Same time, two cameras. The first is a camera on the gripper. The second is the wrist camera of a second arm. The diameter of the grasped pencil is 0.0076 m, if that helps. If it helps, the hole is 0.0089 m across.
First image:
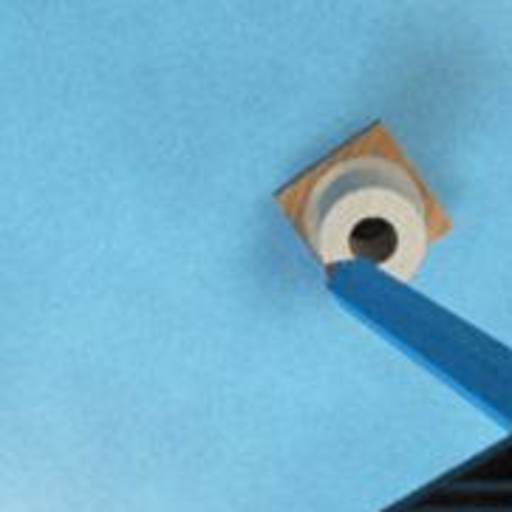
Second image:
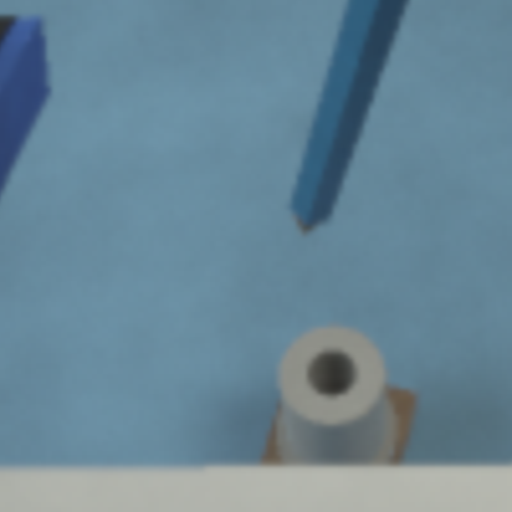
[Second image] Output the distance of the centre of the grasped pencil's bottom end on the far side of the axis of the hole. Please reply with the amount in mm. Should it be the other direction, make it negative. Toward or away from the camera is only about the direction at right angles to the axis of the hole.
9.5
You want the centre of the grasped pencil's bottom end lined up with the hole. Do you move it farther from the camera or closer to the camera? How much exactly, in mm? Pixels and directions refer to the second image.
closer, 9.5 mm
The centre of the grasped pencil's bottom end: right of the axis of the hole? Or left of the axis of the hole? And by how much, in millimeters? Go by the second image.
left, 2.8 mm
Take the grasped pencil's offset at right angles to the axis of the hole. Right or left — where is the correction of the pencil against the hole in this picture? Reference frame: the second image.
Right
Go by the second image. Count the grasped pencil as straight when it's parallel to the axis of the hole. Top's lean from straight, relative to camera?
11° toward the camera.
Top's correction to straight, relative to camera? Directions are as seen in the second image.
11° away from the camera.
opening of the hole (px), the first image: [373, 240]
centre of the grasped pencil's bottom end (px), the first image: [326, 265]
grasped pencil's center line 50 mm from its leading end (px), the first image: [447, 347]
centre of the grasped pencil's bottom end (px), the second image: [303, 232]
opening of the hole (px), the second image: [332, 373]
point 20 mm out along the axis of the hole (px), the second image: [327, 319]
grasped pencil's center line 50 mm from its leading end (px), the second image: [346, 97]
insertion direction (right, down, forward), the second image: [0.03, 0.61, 0.79]
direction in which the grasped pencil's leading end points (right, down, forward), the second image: [-0.13, 0.46, 0.88]
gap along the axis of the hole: 32.3 mm
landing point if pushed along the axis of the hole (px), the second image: [312, 326]
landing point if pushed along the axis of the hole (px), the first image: [319, 224]
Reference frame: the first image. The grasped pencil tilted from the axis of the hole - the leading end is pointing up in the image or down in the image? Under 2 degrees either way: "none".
none
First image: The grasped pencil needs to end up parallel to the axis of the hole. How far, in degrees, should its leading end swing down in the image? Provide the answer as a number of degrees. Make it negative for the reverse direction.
0
